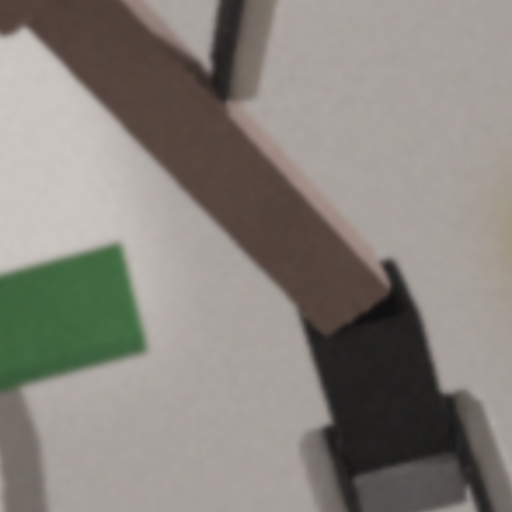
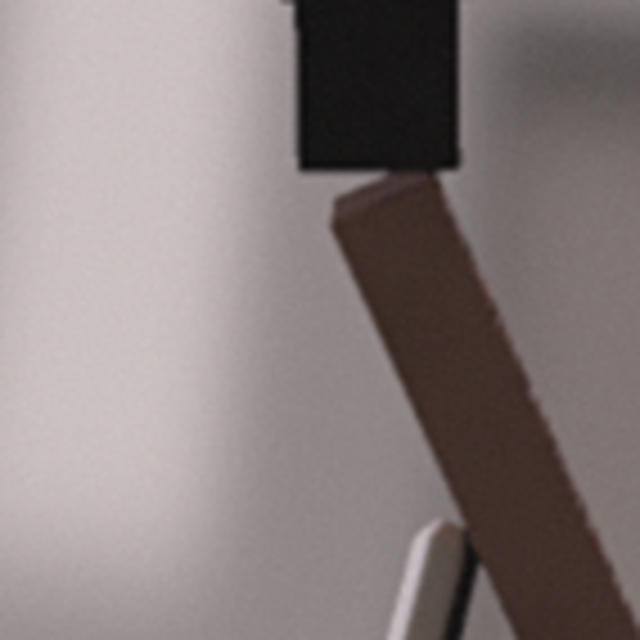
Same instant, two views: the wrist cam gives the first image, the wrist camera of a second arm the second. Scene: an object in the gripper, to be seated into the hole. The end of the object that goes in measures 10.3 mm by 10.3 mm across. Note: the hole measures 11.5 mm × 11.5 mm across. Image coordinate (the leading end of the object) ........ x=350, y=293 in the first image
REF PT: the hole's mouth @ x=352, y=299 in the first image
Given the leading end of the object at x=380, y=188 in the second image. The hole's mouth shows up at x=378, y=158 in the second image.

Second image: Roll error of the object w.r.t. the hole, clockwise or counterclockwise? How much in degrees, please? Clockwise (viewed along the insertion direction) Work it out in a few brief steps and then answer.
Across its tip, its midline runs from x=332, y=209 to x=427, y=167
Matched to the hole, that would run from x=332, y=209 to x=427, y=167
So it's rolled about 0°
Answer: 0 degrees
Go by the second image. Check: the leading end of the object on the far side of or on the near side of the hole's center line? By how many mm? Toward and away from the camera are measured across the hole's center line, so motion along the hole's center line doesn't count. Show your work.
The second image: tip at x=380, y=188, hole at x=378, y=158
The first image: tip at x=350, y=293, hole at x=352, y=299
Let g be the gap along the axis, d the offset away from the second image's camera, and s the offset to the right in the second image
s ≈ 0.1 mm
In the second image it looks 2.7 mm out along the axis: 0.98 g - 0.18 d = 2.7
In the first image it looks 0.8 mm out along the axis: 0.81 g + 0.58 d - 0.03 s = 0.8
Solving: g = 2.4 mm, d = -2.0 mm
Answer: near side, 2.0 mm
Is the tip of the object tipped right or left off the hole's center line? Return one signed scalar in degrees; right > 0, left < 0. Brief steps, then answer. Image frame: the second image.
Tip at x=380, y=188
30 mm back along its center line: x=511, y=481
If it were straight, that would be at x=384, y=509
The difference has a component of 127.4 px right
At about 10.81 px/mm, that's 127.4 / 10.81 = 11.8 mm
Its rear end leans asin(11.8 / 30) = 23° that way, so its tip points left
Answer: -23
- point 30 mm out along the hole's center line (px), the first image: x=294, y=98
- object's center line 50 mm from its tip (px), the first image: x=89, y=15
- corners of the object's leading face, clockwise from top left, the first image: x=314, y=294, x=372, y=252, x=390, y=292, x=328, y=336
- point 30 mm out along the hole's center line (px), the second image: x=383, y=476
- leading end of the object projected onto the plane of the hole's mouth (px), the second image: x=379, y=162
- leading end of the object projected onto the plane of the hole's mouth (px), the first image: x=355, y=308
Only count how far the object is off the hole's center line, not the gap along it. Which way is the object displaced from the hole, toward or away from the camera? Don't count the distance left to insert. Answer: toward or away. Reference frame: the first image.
toward
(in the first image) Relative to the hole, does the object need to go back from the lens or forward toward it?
Back from the lens, 1.9 mm.
